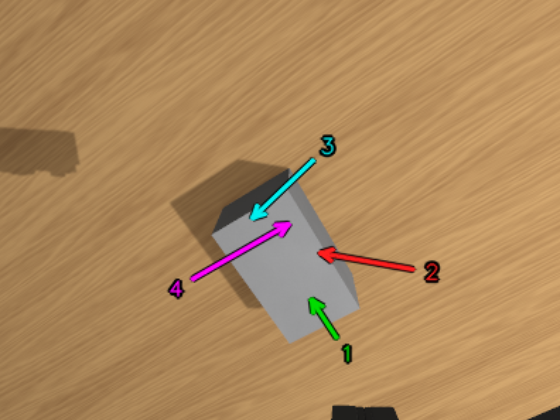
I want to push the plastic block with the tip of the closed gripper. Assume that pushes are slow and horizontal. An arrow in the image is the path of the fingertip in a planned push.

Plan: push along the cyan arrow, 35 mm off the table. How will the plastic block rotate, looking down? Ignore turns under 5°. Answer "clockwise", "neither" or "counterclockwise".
counterclockwise
